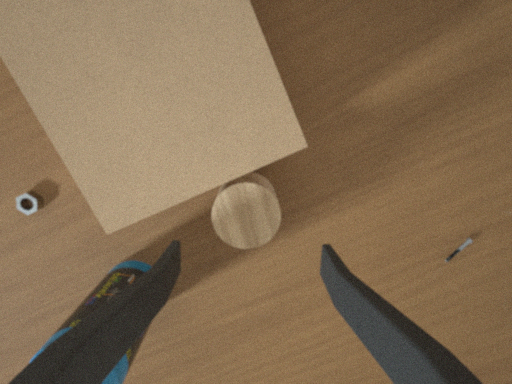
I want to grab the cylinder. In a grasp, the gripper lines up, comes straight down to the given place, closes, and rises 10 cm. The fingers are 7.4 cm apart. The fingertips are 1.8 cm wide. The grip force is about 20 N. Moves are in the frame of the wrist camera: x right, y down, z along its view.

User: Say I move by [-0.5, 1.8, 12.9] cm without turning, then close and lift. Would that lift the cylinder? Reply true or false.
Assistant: false

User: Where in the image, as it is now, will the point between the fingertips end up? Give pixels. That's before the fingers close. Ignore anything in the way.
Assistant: [247, 248]

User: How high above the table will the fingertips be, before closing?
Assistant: 3.1 cm
